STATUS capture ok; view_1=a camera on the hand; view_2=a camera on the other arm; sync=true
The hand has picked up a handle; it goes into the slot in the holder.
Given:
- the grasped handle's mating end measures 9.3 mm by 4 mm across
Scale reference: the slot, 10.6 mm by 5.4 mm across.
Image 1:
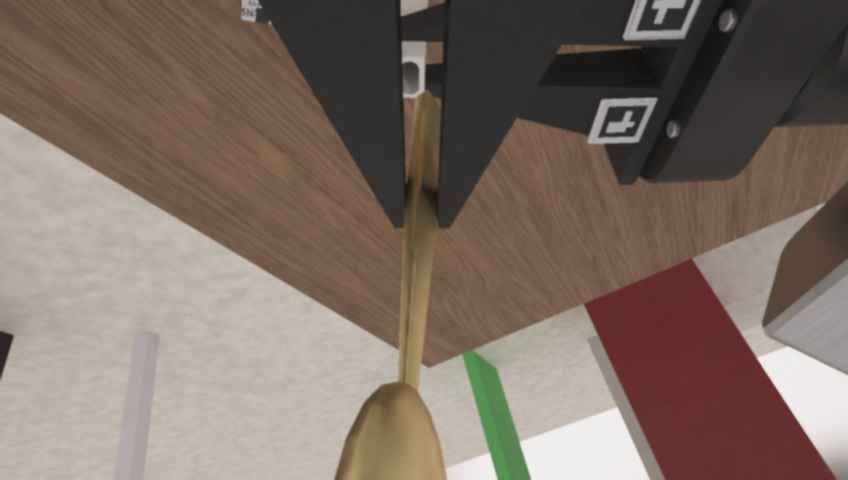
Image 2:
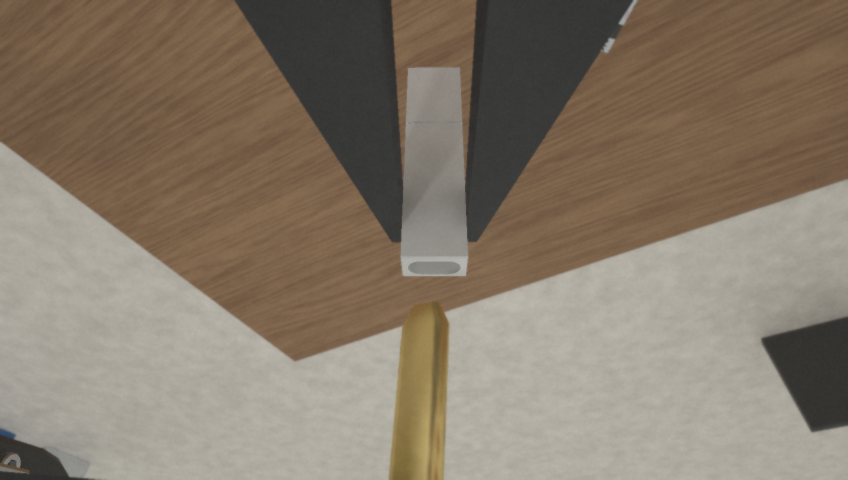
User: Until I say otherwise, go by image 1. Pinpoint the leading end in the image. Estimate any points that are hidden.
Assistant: [429, 99]
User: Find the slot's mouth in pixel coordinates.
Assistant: [409, 78]
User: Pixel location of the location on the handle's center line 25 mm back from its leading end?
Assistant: [424, 162]
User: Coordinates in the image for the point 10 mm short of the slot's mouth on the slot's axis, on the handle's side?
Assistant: [408, 101]
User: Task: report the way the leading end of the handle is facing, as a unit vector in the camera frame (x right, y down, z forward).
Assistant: [0.05, -0.75, 0.65]
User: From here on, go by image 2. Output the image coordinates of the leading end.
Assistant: [426, 305]
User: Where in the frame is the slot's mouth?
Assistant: [434, 267]
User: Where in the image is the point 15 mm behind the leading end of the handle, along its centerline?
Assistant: [421, 390]
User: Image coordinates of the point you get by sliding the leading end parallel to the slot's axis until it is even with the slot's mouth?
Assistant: [427, 253]
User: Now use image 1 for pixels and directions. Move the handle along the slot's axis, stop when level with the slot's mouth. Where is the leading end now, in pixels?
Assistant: [430, 74]
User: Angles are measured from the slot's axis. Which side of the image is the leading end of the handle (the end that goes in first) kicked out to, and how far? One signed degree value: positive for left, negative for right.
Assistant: -2°
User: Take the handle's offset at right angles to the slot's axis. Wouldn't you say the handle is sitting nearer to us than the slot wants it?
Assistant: Yes
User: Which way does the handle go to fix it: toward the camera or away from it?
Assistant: Away from the camera, 2 mm.
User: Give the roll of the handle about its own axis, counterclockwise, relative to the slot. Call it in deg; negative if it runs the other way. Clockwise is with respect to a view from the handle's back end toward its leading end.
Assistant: 32
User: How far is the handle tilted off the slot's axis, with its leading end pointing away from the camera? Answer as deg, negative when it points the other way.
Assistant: 3
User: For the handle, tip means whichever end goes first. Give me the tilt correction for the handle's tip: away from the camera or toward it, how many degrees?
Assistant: Toward the camera, 3°
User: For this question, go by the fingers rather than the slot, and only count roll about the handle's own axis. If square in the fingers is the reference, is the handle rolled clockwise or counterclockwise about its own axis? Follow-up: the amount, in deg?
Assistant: 32 degrees counterclockwise
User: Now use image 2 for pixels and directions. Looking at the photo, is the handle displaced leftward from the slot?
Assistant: Yes
